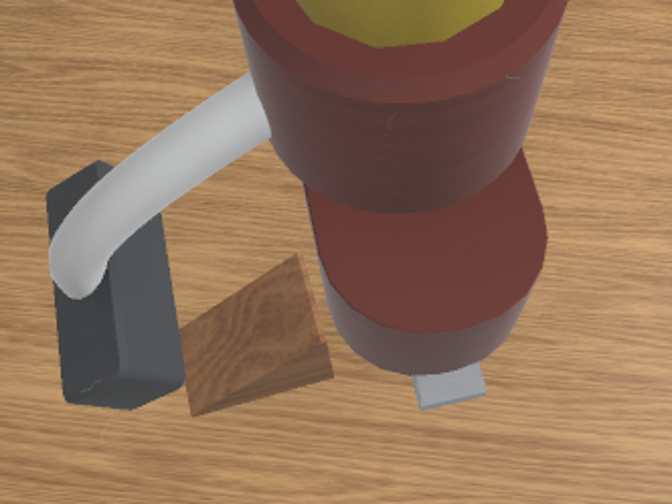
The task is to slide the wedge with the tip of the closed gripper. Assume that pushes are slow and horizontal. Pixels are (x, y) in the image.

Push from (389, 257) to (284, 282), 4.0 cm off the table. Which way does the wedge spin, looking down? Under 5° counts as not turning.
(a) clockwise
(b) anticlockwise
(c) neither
b
